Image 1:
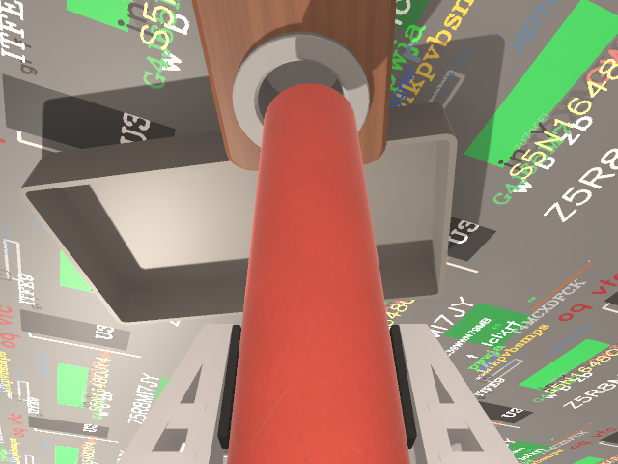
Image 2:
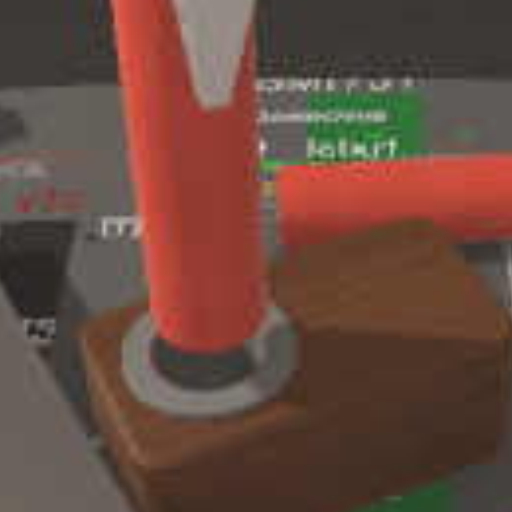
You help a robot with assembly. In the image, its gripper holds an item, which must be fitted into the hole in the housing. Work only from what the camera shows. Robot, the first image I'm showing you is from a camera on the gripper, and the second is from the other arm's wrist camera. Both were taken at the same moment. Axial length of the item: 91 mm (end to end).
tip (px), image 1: [309, 126]
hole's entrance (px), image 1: [301, 104]
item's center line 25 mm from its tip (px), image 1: [311, 186]
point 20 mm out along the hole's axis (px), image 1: [300, 144]
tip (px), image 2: [210, 311]
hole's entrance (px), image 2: [209, 347]
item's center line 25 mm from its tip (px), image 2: [201, 220]
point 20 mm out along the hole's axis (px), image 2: [201, 279]
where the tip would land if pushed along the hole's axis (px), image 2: [215, 354]
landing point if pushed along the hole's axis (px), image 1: [309, 102]

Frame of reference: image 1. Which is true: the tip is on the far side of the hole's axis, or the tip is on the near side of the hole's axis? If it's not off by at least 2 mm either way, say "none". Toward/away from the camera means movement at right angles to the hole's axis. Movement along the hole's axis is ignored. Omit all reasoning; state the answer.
none

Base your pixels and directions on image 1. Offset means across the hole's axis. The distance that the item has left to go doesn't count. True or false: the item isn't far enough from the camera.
True

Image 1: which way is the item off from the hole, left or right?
right

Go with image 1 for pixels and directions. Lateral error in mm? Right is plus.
2.5 mm

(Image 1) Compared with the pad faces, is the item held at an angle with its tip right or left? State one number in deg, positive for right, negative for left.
-1

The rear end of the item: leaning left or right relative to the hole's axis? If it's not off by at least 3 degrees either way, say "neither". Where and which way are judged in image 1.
neither
